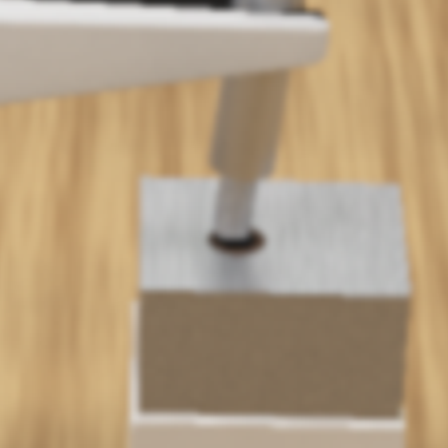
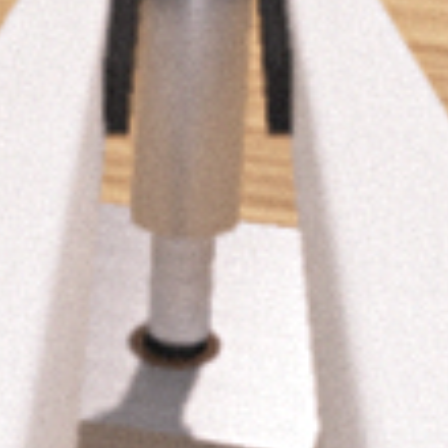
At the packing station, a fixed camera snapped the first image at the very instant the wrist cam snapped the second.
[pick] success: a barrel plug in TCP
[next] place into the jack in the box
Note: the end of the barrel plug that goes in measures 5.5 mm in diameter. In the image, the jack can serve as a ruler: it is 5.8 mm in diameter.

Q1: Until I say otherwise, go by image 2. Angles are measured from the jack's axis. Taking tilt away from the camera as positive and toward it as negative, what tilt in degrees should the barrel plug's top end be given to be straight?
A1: -6°
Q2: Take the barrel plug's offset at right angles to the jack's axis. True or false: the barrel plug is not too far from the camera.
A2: True
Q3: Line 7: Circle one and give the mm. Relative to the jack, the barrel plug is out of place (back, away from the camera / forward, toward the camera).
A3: Forward, toward the camera, 1.1 mm
